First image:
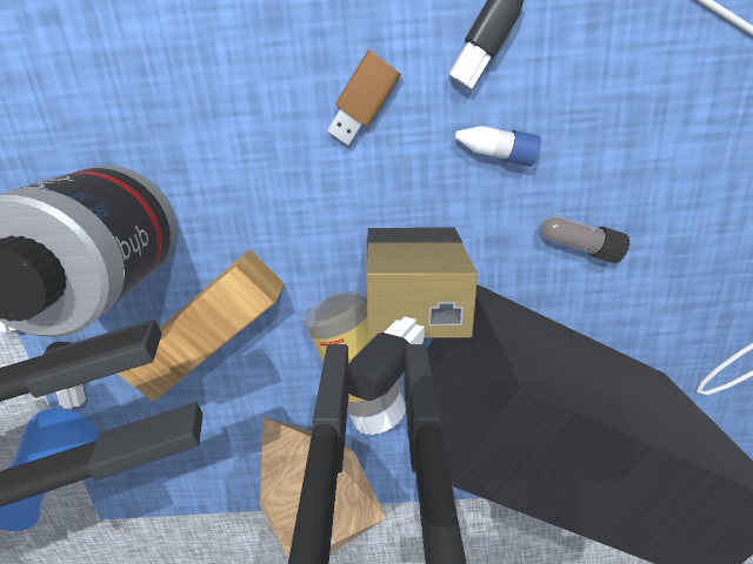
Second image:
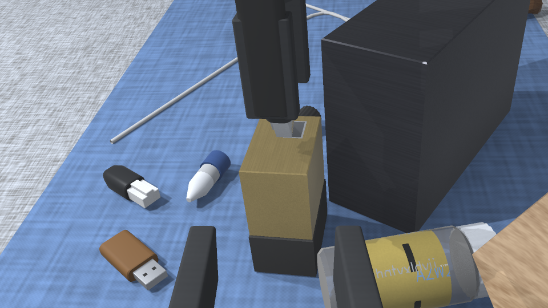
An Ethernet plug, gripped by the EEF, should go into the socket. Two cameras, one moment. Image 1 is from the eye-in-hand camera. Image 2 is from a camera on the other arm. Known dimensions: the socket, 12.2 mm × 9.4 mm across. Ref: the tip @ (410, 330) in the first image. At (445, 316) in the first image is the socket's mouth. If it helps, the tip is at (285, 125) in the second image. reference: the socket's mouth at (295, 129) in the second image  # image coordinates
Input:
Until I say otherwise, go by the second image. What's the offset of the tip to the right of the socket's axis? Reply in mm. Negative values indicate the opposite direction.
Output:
-3.9
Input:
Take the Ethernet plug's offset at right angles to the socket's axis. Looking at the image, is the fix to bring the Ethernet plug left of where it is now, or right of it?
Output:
The fix is to bring it right.
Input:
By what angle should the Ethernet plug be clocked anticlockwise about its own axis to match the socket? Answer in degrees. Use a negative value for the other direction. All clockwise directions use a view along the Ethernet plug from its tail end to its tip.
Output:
0
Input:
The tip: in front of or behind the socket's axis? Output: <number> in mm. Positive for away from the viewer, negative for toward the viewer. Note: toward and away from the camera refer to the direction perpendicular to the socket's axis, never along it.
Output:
-15.0
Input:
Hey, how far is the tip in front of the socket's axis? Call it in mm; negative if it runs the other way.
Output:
15.0
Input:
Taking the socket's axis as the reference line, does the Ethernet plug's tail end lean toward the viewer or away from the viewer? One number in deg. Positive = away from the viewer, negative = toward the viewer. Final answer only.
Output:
-27
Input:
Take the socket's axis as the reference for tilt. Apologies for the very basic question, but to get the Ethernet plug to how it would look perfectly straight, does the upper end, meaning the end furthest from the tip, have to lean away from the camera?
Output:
Yes
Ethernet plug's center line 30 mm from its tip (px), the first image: (374, 370)
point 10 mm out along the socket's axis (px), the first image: (449, 327)
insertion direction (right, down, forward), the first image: [0.00, -0.40, 0.92]
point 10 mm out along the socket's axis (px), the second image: (293, 111)
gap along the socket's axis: 12.6 mm
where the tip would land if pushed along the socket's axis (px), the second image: (288, 149)
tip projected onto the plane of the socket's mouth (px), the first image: (408, 315)
